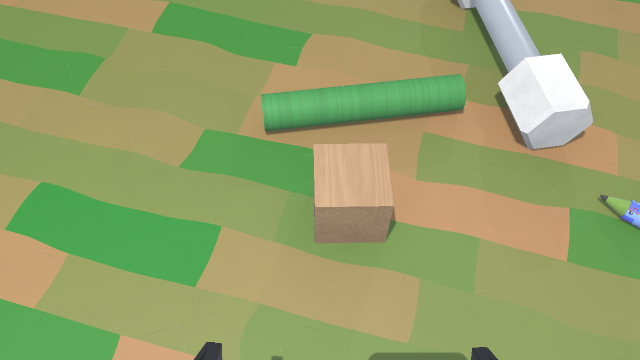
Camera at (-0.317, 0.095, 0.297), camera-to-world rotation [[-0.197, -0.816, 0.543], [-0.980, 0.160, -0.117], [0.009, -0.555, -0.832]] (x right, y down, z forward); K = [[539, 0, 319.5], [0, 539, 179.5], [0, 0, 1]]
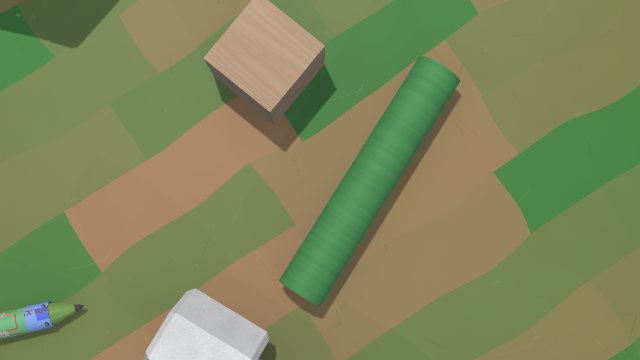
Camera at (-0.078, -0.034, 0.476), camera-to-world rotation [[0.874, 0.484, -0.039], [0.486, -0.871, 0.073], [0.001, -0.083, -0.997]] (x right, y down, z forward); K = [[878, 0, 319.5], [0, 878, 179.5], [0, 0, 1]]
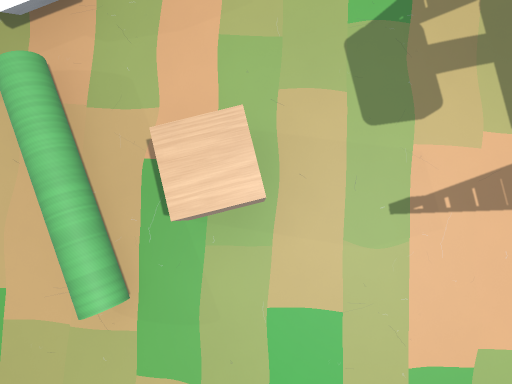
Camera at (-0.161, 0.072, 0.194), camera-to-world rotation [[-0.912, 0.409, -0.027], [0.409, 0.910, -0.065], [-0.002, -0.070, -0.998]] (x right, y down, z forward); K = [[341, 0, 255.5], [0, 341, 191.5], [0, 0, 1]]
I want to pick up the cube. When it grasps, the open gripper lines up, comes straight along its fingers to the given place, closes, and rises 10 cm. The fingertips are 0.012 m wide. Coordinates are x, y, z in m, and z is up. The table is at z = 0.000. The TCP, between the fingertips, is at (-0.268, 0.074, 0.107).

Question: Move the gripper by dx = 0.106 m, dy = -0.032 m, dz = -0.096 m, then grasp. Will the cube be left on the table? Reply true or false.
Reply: false
